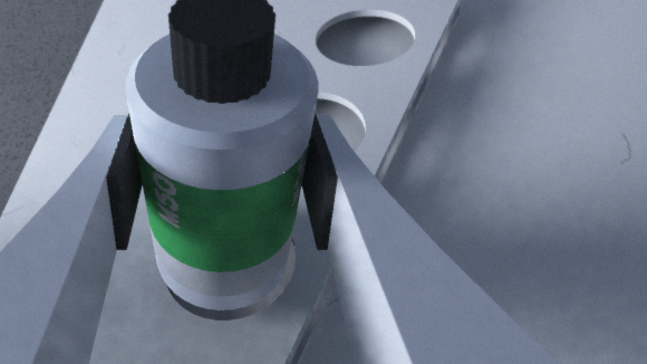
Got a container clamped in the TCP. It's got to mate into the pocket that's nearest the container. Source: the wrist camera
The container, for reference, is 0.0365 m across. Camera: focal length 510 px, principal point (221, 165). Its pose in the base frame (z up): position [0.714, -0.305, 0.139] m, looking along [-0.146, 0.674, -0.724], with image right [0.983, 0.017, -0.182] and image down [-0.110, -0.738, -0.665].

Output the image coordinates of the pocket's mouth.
(228, 257)
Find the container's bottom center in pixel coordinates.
(221, 252)
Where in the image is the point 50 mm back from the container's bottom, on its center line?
(221, 122)
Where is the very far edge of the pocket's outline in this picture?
(212, 207)
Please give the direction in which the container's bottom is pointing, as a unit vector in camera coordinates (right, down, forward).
[0.00, 0.66, 0.75]
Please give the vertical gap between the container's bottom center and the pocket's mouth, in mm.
6.0 mm
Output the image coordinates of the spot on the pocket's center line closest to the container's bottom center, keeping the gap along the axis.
(224, 245)
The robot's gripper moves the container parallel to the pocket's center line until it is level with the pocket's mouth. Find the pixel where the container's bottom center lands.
(225, 263)
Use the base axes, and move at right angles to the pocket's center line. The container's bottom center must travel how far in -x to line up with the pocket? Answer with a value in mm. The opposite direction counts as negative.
-0.8
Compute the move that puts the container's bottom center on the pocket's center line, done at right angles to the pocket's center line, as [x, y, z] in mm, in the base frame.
[0.8, 2.2, 0.0]
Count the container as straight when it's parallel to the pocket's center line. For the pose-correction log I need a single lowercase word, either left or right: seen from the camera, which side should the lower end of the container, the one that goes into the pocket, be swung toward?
right
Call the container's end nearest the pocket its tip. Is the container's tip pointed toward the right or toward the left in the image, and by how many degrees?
Toward the left, 9.9°
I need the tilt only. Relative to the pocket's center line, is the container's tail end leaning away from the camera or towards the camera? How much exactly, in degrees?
towards, 3.7 deg
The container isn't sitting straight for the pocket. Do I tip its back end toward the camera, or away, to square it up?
Away
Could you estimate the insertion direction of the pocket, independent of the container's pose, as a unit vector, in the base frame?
[0.00, 0.00, -1.00]
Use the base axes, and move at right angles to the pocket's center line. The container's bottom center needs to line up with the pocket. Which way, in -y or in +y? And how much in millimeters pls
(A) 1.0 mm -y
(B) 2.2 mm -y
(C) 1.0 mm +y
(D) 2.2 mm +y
D
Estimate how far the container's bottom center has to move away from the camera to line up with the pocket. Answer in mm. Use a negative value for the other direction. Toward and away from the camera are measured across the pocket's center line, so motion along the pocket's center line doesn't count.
+1.9
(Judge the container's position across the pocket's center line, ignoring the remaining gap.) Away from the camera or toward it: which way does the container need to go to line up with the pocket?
away
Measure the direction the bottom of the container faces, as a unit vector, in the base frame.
[-0.18, 0.01, -0.98]
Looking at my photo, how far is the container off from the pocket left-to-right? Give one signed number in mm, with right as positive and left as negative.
-1.3 mm
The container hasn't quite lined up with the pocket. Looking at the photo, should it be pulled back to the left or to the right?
It should be pulled back to the right.
